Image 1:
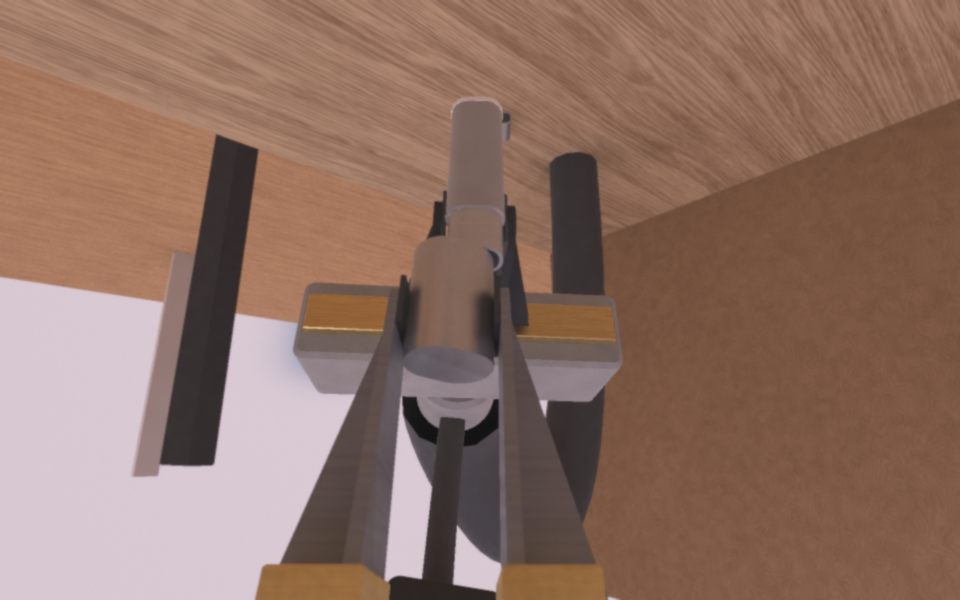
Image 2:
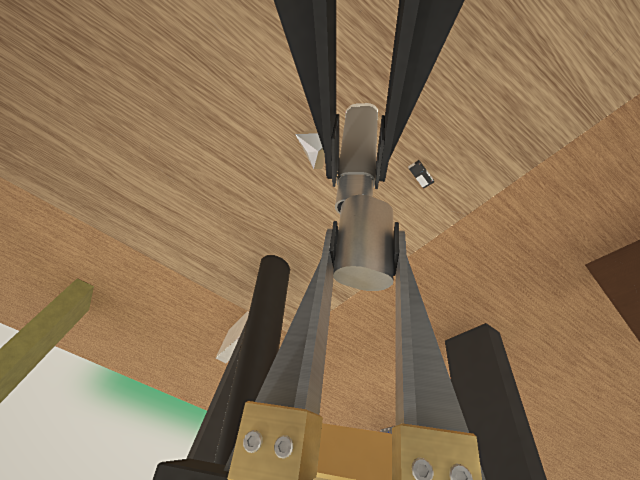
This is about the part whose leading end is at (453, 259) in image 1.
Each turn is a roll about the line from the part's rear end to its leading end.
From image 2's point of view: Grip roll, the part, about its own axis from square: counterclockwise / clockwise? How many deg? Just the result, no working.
clockwise, 29°
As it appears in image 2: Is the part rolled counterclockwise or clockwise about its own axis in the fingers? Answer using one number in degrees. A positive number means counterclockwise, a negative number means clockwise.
-29
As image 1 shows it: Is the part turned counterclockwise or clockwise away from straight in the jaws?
clockwise
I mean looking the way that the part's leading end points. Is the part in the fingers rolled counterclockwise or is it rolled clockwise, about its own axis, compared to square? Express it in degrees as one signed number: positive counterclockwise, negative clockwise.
-29
